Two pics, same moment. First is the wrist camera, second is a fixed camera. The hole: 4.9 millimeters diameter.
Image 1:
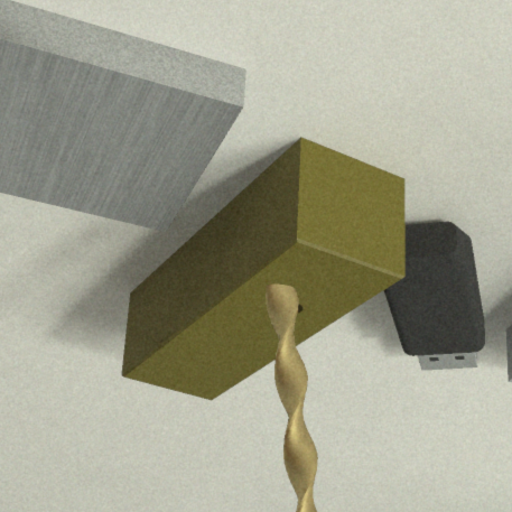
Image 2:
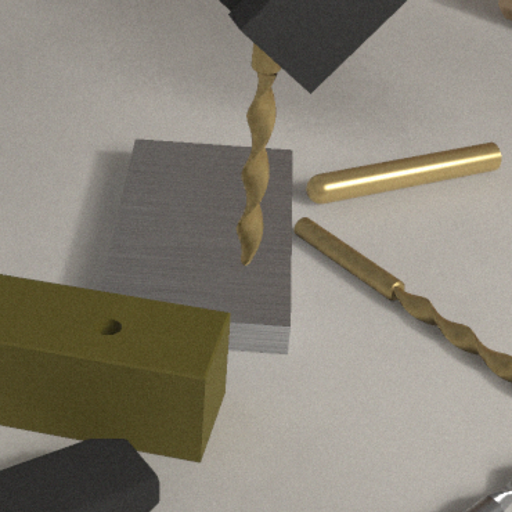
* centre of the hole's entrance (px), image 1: [288, 308]
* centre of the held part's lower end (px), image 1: [280, 287]
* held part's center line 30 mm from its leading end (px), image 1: [304, 486]
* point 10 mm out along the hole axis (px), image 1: [286, 361]
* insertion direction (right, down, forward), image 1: [0.05, -0.92, 0.39]
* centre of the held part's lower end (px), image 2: [246, 256]
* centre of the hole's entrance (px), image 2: [107, 326]
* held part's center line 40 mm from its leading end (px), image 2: [266, 62]
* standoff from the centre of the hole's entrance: 9.9 mm
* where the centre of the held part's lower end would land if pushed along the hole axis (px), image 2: [243, 302]
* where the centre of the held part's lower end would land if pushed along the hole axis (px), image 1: [283, 229]

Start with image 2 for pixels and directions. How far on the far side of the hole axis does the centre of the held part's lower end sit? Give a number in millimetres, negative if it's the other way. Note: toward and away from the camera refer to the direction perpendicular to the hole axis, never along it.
9.2

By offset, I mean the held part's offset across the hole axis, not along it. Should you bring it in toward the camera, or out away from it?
In toward the camera

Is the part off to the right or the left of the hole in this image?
The right

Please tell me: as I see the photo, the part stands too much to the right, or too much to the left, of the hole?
Too much to the right

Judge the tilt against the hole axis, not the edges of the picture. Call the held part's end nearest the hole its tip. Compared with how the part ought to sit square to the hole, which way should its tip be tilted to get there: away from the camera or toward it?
Toward it

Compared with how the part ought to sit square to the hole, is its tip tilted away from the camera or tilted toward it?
Away from the camera

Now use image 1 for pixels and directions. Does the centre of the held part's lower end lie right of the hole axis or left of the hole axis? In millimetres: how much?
left, 1.4 mm

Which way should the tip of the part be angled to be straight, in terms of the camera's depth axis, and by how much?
Away from the camera, 2°
